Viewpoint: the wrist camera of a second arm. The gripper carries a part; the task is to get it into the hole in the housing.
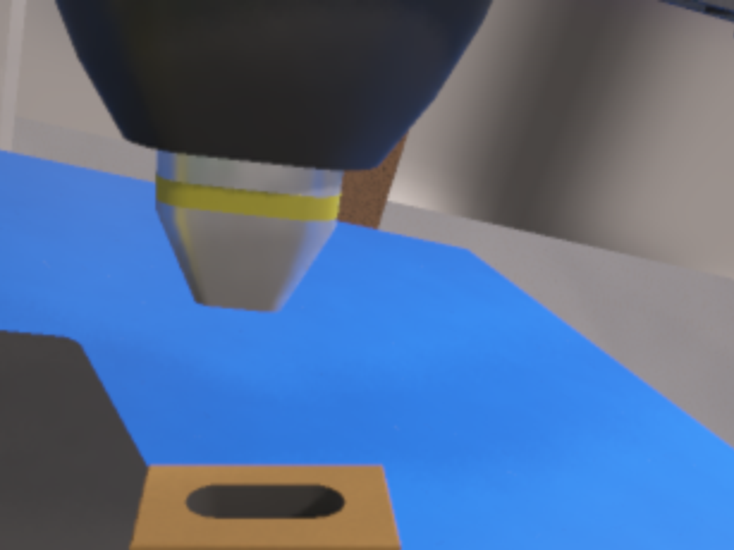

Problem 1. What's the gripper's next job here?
Tilt the part's tail end 6° to the left, pivoting on its tip. Shift the part 3.2 mm to the right. Then push it straight in.

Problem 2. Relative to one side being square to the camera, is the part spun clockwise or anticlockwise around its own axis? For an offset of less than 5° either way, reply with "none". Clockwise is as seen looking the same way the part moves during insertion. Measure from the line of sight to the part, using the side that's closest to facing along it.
none

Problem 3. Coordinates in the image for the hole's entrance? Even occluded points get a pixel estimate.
(265, 500)

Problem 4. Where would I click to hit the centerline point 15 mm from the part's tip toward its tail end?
(250, 166)

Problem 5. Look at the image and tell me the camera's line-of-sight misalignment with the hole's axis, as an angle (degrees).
60

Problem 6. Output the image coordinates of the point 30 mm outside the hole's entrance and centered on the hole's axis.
(265, 273)

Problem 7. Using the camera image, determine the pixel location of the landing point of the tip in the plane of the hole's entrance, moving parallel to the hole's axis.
(241, 500)
